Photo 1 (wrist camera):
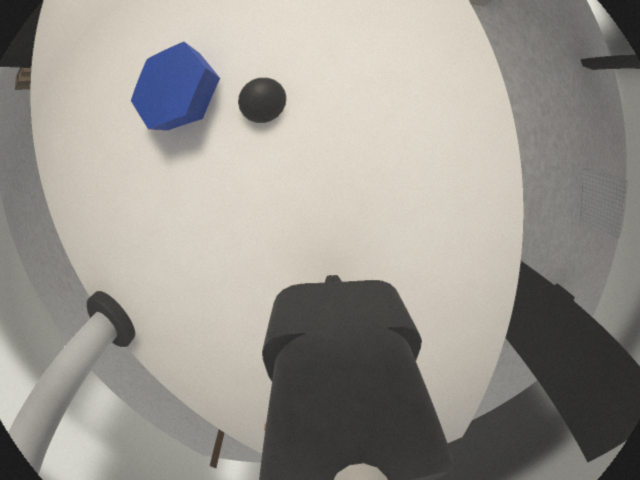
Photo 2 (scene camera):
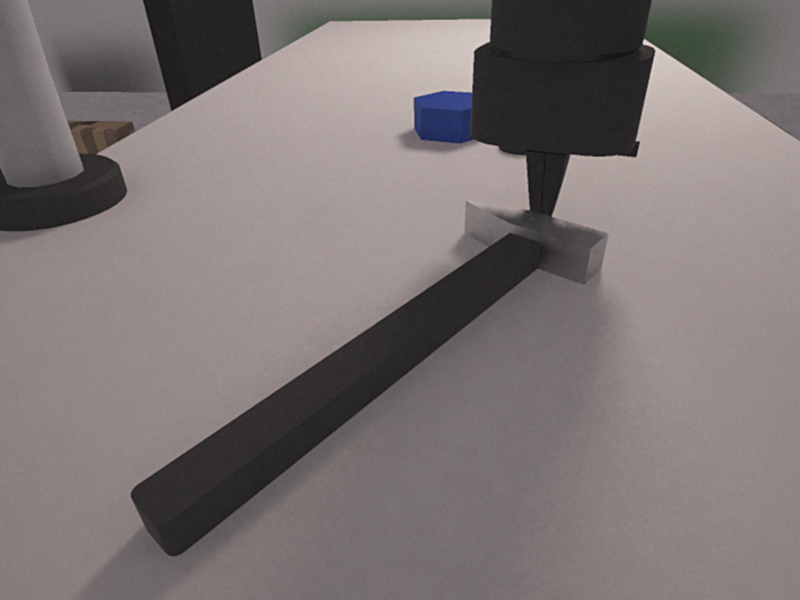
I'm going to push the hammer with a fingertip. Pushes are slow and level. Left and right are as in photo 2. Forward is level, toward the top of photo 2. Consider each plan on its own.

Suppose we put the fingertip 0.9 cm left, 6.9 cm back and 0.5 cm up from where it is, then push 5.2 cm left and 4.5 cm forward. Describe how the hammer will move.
It slides, and turns clockwise by about 55° (seen from above).

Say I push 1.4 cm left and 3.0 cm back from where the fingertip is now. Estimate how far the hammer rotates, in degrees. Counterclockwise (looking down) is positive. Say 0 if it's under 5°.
0

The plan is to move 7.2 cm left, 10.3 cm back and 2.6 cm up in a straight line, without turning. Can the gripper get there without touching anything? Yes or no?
No

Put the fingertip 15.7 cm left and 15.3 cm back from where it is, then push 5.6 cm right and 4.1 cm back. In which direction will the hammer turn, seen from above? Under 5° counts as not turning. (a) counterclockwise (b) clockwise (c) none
a

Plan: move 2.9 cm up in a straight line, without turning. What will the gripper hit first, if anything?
Nothing

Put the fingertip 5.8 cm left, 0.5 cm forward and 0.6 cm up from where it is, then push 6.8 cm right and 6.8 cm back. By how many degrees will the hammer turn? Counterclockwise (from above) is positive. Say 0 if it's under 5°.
-18

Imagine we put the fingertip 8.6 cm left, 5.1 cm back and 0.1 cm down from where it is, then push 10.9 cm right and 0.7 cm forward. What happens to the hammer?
It slides, and turns counterclockwise by about 45° (seen from above).

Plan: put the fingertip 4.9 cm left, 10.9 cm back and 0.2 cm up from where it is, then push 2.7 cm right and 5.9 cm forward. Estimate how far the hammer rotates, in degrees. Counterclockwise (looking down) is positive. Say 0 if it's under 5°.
-14

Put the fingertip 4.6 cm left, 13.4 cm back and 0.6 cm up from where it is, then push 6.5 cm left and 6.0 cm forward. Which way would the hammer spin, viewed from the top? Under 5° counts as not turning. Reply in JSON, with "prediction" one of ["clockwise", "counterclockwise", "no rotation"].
{"prediction": "clockwise"}

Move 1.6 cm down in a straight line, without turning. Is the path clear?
No

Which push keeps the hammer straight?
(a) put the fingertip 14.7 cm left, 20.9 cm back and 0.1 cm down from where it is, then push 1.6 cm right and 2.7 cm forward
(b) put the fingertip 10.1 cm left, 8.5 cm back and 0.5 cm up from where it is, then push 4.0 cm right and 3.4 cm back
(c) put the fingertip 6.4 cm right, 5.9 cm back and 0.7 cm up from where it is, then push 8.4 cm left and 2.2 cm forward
(a)

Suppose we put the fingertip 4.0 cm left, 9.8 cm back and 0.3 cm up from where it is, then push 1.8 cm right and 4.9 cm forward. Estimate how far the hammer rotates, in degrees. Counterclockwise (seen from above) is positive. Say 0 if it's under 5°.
-15

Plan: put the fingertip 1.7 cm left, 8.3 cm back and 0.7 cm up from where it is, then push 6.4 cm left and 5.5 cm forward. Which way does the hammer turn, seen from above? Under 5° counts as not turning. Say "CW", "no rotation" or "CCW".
CW
